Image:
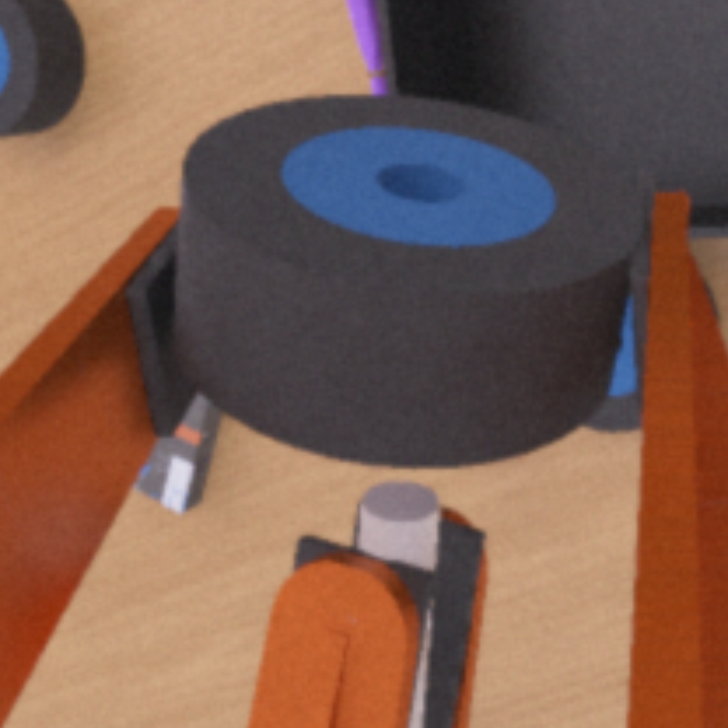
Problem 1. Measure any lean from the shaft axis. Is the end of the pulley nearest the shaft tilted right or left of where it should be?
left
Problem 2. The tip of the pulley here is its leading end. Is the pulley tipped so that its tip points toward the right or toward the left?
Its tip points toward the left.
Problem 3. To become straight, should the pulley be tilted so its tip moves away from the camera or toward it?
It should be tilted so its tip moves toward the camera.
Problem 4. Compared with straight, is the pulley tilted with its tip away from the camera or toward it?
It's tilted with its tip away from the camera.
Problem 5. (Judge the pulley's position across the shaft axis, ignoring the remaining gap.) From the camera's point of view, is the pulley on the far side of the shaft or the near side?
The near side
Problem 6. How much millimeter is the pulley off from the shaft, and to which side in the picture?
1 mm to the left
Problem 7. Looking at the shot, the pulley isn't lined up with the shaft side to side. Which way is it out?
Left
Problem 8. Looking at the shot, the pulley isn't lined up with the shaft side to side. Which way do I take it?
Right
